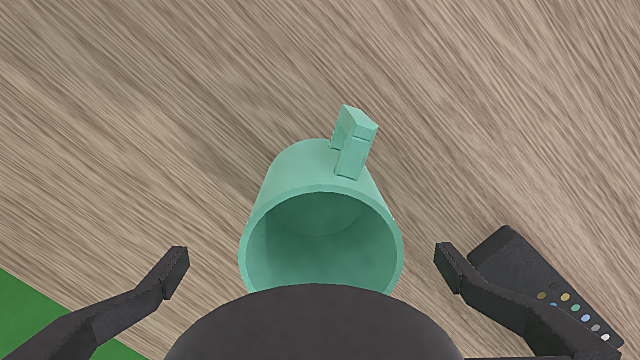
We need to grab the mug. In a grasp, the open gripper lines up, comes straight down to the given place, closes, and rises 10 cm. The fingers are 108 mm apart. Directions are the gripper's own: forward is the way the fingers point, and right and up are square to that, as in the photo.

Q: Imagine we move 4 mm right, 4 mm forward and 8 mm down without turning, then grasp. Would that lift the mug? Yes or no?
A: No
